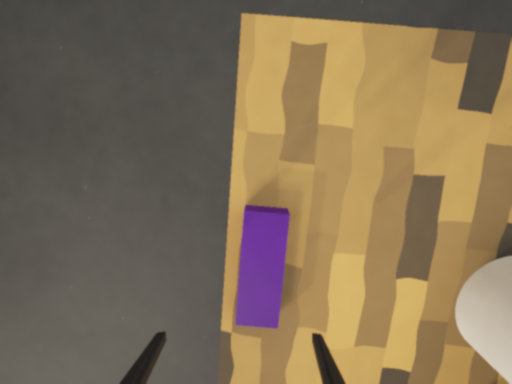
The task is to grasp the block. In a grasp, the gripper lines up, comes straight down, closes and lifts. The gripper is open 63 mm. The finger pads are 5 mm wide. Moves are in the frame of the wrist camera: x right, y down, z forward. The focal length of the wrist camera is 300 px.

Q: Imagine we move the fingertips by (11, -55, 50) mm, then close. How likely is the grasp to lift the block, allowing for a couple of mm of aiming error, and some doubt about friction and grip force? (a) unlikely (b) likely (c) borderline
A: c

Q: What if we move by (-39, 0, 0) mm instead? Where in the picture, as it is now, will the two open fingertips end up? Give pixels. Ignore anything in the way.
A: (75, 335) and (220, 337)

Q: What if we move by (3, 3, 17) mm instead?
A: (183, 324) and (311, 325)
